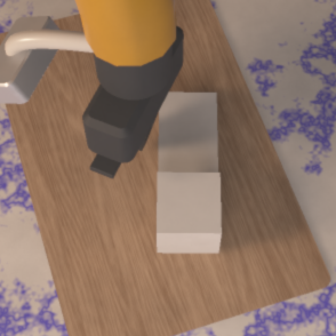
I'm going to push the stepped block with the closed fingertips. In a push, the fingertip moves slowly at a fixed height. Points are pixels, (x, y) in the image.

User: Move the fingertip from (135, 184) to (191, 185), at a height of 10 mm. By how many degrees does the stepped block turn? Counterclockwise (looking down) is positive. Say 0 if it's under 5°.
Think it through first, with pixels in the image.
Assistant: In the image, it goes mostly right.
The center of mass is at (188, 182).
The push's line passes through the center of mass.
Pushing right, through the center of mass, slides it with almost no turn.
Answer: 0
